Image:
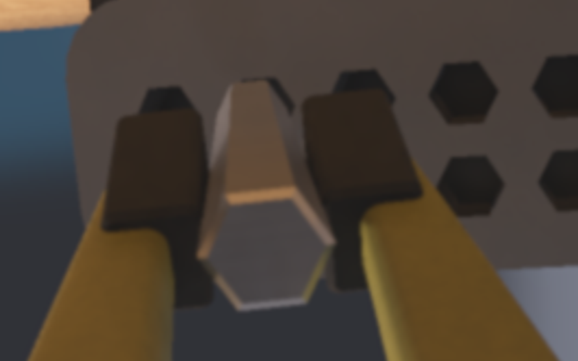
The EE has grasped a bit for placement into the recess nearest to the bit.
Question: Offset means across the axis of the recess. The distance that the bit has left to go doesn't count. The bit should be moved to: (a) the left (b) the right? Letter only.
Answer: a
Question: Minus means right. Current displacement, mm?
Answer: -0.9 mm
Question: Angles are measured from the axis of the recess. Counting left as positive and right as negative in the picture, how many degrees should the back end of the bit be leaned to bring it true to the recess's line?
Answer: 15°
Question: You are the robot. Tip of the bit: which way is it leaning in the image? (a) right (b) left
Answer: b
